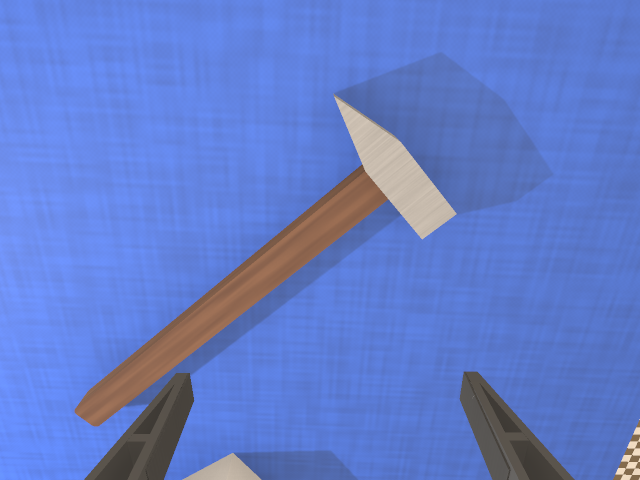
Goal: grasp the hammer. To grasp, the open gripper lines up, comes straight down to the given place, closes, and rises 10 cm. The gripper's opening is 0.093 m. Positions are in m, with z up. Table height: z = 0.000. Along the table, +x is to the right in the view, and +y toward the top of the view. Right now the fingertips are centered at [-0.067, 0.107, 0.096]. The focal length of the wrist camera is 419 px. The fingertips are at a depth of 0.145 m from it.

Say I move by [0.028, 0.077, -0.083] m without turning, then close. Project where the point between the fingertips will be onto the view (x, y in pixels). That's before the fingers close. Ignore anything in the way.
[387, 126]

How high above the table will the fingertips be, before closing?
0.013 m

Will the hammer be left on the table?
No

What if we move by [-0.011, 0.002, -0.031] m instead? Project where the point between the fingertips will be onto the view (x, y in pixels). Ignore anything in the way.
[298, 328]

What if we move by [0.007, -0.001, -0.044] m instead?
[340, 318]

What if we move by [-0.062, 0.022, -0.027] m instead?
[164, 291]
